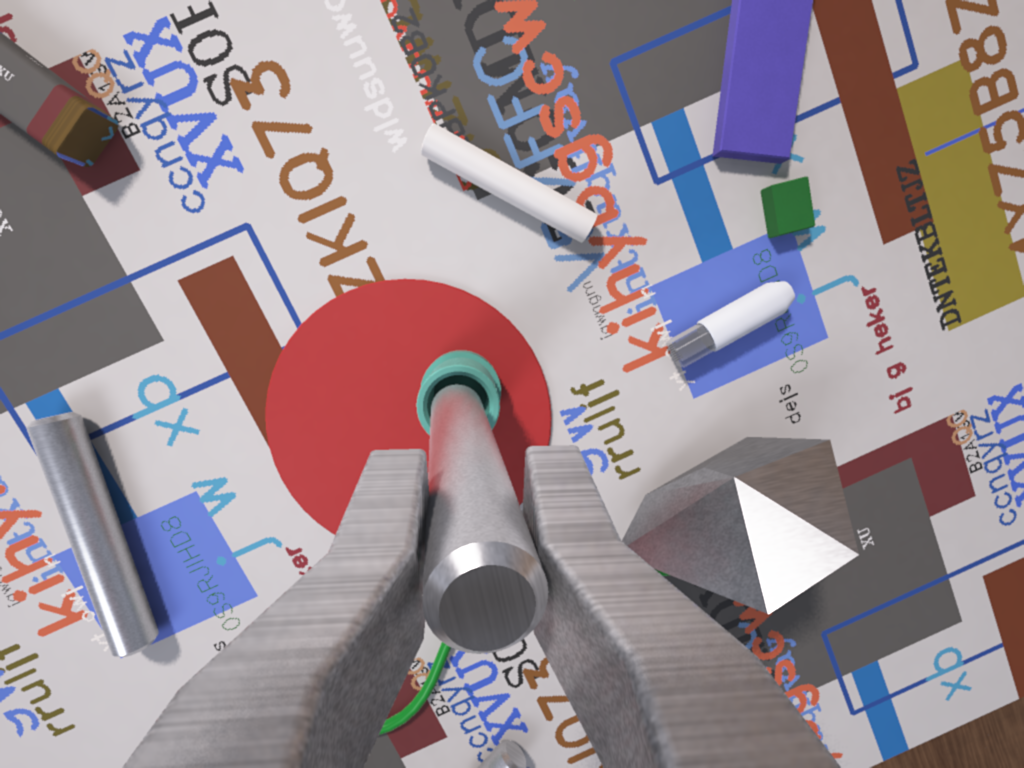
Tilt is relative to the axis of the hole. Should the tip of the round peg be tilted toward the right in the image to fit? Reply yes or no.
yes
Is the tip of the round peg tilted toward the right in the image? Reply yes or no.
no
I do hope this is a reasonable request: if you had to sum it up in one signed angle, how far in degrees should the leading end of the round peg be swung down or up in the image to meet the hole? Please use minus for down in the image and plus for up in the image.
-4°
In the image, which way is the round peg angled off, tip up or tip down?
Tip up
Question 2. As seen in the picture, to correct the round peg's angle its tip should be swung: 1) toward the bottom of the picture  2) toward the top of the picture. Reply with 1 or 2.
1
